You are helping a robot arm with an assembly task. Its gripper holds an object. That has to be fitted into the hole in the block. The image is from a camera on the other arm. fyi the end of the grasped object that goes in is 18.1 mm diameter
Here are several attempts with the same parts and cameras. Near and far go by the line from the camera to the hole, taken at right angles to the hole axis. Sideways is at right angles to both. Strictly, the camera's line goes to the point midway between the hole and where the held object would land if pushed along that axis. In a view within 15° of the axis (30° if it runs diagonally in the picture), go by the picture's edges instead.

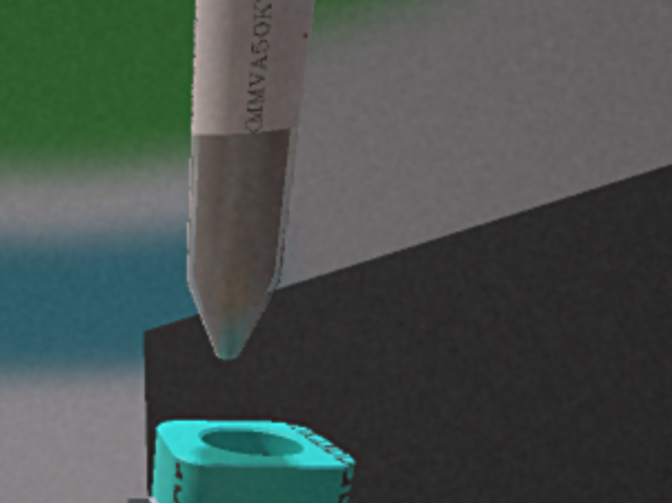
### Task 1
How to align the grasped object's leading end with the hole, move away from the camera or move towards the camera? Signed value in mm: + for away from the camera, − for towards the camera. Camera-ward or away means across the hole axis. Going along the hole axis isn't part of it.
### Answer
-0.9

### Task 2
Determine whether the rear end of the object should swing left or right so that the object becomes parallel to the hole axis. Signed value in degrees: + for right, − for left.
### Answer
1

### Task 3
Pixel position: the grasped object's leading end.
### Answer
[227, 355]

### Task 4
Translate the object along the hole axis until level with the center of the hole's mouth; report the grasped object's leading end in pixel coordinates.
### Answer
[218, 435]

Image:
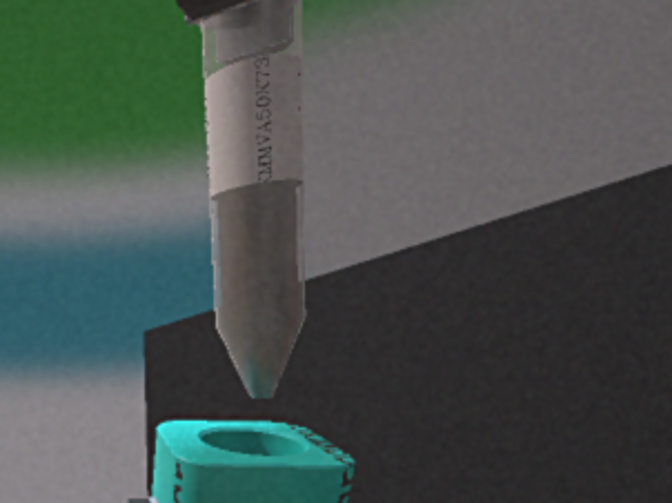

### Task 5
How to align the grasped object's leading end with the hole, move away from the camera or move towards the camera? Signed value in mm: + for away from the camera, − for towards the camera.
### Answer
-4.7

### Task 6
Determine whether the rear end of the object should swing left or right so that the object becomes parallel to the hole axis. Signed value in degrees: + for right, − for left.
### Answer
9

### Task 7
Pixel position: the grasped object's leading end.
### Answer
[261, 397]

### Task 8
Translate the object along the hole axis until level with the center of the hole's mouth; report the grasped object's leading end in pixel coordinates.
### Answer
[256, 434]

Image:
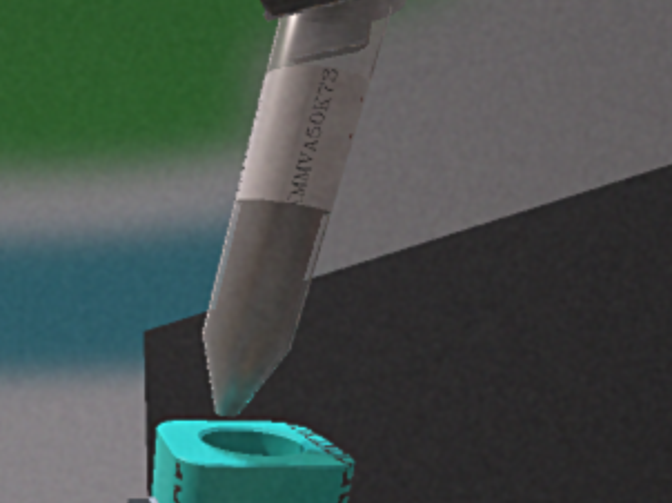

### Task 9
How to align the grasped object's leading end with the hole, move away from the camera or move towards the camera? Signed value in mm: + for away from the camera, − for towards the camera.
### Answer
-0.5

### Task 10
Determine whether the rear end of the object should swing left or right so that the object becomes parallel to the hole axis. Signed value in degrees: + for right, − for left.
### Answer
-8

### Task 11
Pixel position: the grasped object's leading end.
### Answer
[225, 414]

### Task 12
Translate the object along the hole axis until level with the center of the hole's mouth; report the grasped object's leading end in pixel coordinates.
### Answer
[223, 436]

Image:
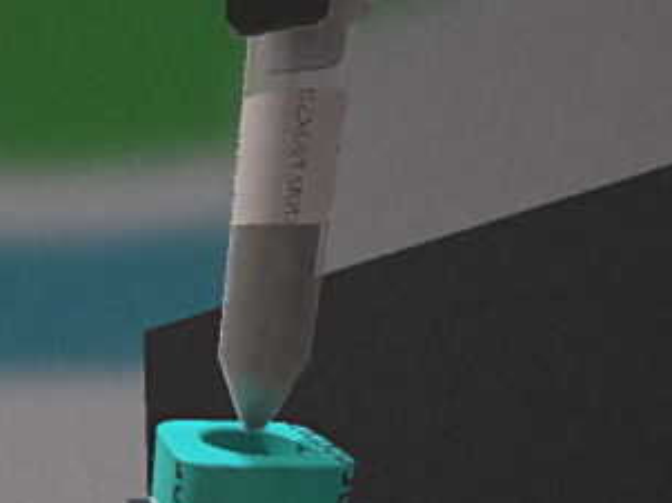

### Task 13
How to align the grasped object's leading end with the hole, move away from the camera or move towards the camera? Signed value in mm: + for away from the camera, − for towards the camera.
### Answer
-1.9

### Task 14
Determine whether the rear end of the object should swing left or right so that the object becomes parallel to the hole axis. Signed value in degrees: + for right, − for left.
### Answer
0

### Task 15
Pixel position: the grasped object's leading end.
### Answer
[253, 431]

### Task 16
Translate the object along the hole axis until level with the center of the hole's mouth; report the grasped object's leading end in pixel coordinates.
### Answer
[253, 437]

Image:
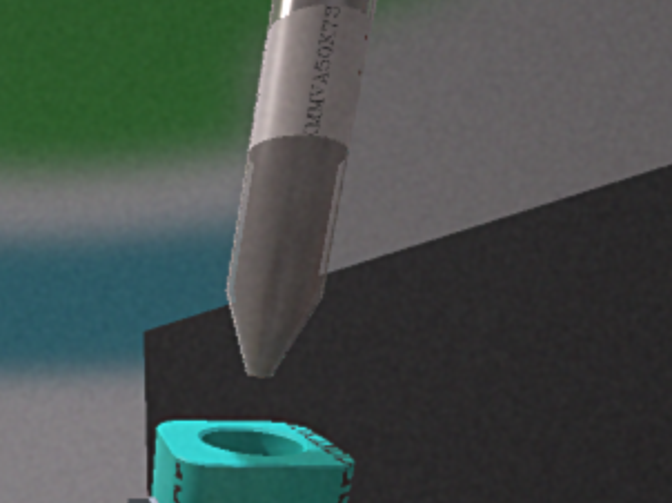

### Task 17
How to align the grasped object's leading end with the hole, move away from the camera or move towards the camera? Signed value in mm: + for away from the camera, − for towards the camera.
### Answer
5.7

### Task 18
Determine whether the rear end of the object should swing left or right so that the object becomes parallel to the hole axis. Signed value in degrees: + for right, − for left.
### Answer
-2

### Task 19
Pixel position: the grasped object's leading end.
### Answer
[259, 376]

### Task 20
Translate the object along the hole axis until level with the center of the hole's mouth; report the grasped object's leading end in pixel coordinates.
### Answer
[250, 446]

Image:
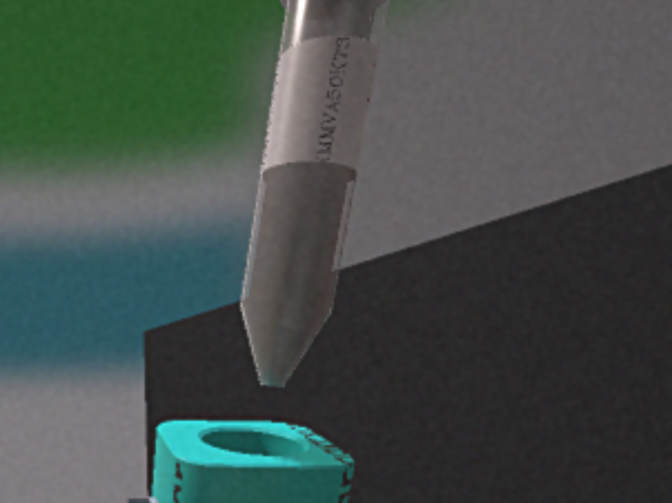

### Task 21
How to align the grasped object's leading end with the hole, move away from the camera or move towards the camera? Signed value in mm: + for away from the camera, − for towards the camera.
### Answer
-2.9

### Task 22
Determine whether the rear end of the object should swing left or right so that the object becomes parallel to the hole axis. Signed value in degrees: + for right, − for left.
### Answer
-2

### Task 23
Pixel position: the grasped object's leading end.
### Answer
[271, 386]

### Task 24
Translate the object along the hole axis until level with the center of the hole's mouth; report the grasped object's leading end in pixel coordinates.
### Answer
[264, 437]

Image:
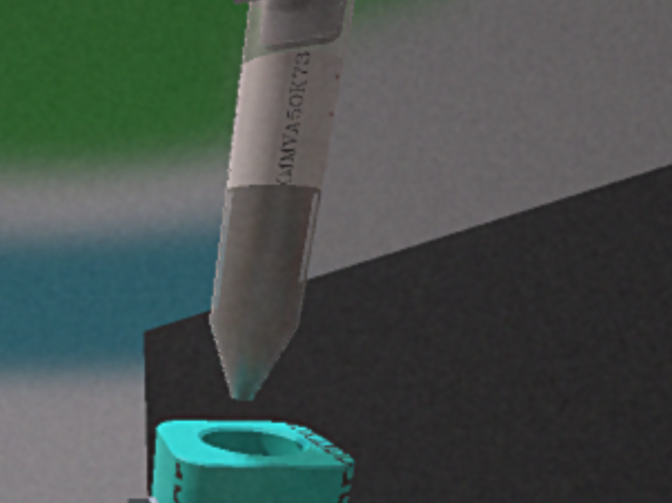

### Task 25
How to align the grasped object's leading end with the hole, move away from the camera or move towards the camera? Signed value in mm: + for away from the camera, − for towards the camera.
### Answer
-4.8

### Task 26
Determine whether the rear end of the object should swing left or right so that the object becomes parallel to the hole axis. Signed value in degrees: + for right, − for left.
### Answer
-2

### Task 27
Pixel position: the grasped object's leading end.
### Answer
[242, 398]

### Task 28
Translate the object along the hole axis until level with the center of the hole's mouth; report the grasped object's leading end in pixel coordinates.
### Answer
[237, 432]

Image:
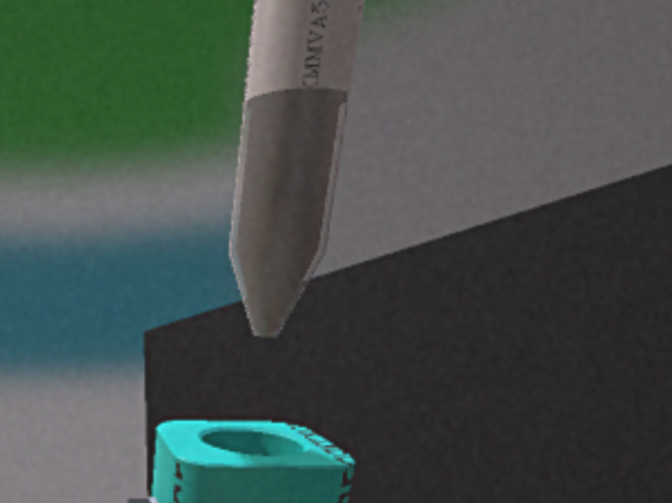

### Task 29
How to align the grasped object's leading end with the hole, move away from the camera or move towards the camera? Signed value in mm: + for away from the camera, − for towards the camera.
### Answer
0.0

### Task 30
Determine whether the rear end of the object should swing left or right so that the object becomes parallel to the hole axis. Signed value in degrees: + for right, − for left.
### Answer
0

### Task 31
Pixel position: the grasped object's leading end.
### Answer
[265, 335]

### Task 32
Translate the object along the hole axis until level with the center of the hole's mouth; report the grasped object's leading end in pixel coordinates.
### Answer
[251, 439]
